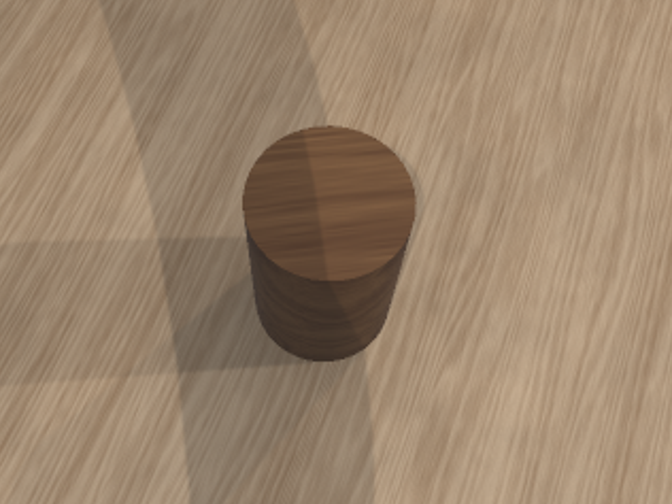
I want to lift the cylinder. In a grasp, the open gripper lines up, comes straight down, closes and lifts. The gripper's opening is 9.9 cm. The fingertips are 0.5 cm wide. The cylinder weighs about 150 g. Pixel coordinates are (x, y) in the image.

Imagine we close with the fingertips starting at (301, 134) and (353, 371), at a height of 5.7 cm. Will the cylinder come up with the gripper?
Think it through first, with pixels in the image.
Way in: clear.
The fingers overlap it by 3.7 cm from their tips.
Width at the pads: 5.8 cm
Once gripped, the pads press on it head-on.
Weight: about 150 g
Center of mass: (325, 253), 0.2 cm horizontally from the middle of where it's gripped
The pads can hold that.
Answer: Yes
